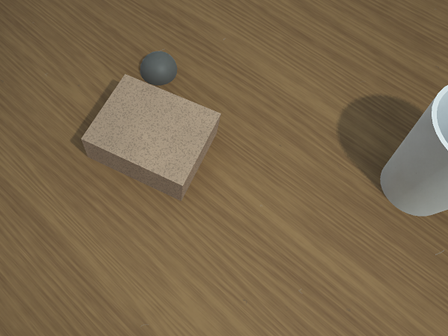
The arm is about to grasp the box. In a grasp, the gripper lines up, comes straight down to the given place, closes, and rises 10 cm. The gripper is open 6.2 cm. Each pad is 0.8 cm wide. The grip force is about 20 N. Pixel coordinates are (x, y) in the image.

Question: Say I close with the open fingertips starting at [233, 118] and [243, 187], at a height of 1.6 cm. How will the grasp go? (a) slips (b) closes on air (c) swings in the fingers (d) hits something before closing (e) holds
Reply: b
